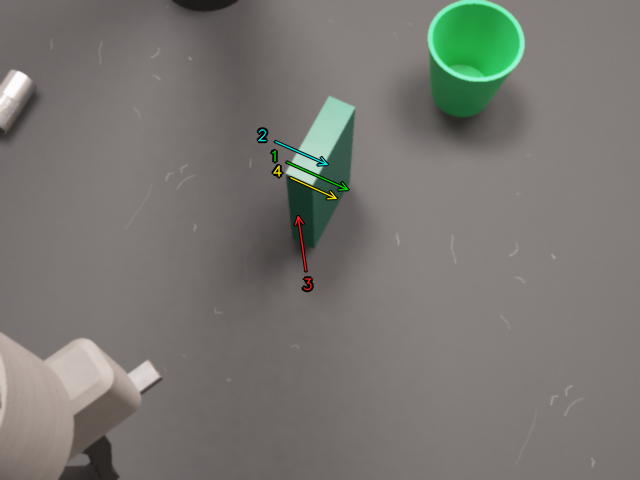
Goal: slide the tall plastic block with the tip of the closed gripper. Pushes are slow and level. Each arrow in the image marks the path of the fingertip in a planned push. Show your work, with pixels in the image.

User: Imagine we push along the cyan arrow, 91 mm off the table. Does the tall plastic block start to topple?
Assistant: Center of mass: (321, 178)
Path: (275, 141) to (327, 164)
The push is 91 mm up, and the edge of the base is 10 mm past the center of mass.
Tipping takes table friction over about 0.1, and most tables have more.
Answer: Yes.
